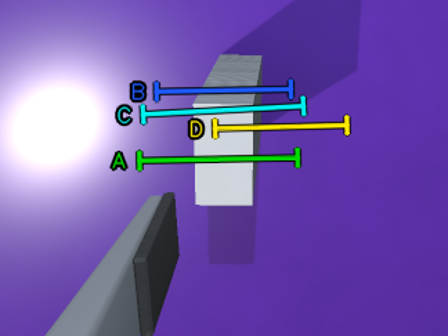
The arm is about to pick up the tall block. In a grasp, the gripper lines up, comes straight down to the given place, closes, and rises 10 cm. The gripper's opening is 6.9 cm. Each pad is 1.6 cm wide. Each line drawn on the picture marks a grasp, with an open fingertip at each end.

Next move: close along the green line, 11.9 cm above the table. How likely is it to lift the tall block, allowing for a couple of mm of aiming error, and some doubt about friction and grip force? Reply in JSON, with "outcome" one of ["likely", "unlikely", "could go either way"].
{"outcome": "unlikely"}
